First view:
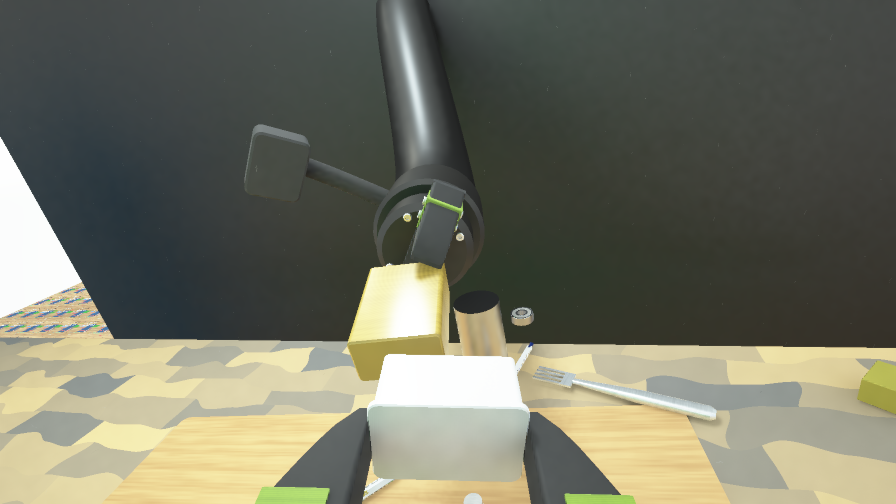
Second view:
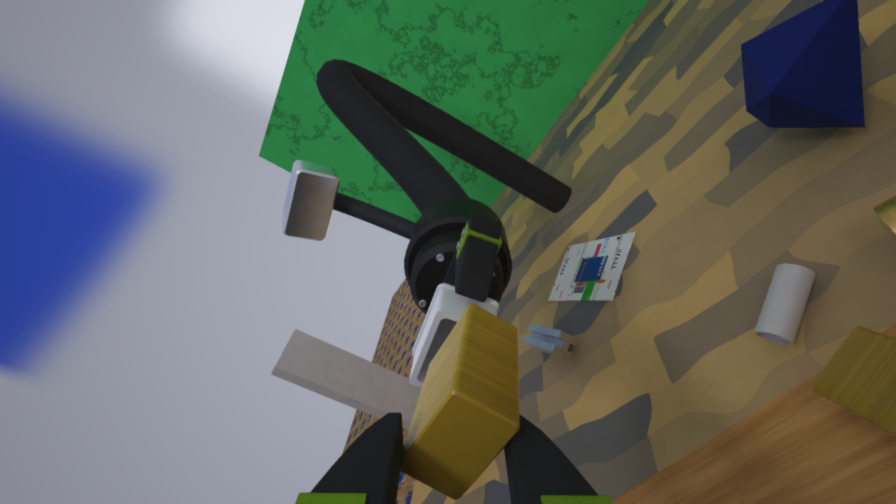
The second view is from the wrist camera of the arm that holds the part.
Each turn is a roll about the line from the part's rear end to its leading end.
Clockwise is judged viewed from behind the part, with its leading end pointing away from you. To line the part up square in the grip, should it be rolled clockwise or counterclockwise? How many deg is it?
29° counterclockwise
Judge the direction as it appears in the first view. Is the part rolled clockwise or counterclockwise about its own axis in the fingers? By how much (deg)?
29° counterclockwise
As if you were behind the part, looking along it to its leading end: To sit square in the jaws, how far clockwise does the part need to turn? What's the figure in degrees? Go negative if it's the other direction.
-29
